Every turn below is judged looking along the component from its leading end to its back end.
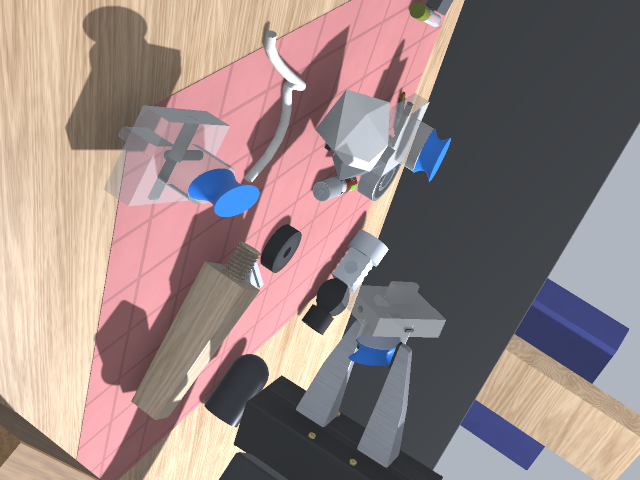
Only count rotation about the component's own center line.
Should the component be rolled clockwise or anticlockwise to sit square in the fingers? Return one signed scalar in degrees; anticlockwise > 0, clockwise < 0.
31
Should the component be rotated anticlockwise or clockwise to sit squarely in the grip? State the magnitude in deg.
31° anticlockwise
